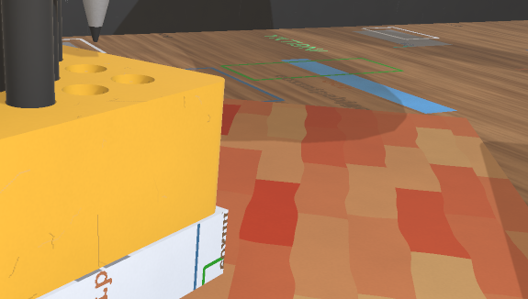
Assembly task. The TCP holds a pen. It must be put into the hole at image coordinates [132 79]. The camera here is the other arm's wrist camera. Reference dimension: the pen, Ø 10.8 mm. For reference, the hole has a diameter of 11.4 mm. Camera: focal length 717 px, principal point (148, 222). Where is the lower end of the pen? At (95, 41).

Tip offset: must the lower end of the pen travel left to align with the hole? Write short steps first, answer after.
Bottom at (95, 41), hole at (132, 79)
Gap along the axis ≈ 10.3 mm
Pushed straight in, it lands at (95, 83)
Its miss has a component of 37.3 px left
Scale that way ≈ 3.94 px/mm
Offset = 37.3 / 3.94 = 9.5 mm
Answer: No
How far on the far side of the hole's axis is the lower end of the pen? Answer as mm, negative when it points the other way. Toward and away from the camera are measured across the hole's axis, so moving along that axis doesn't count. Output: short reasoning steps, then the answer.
Bottom at (95, 41), hole at (132, 79)
Gap along the axis ≈ 10.3 mm
Pushed straight in, it lands at (95, 83)
Its miss has a component of 5.0 px to the near side
Scale that way ≈ 0.88 px/mm
Offset = 5.0 / 0.88 = 5.7 mm
Answer: -5.7
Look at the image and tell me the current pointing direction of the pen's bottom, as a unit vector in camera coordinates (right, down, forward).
[-0.04, 0.91, 0.41]
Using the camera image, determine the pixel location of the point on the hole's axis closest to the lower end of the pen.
(133, 38)
